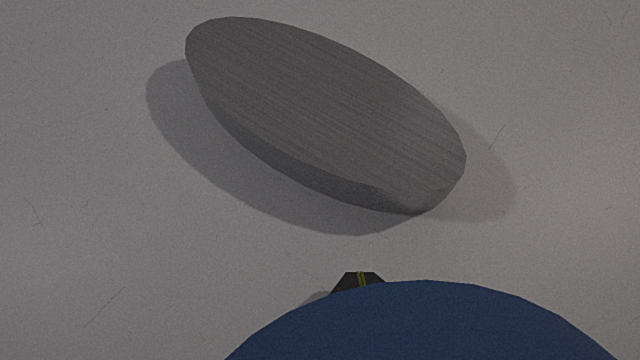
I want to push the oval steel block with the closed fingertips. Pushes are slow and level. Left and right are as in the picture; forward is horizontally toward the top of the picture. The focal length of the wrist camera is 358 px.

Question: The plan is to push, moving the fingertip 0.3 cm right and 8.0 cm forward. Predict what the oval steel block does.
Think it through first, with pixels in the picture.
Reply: The push goes from (359, 276) to (357, 117).
In the picture, it goes mostly up.
The center of mass is at (312, 107).
The push's line passes right of the center of mass.
Pushing up, right of the center of mass, turns it counterclockwise.
Answer: It slides, and turns counterclockwise by about 20° (seen from above).

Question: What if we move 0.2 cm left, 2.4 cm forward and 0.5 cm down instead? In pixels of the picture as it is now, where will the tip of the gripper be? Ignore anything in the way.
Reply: (351, 223)
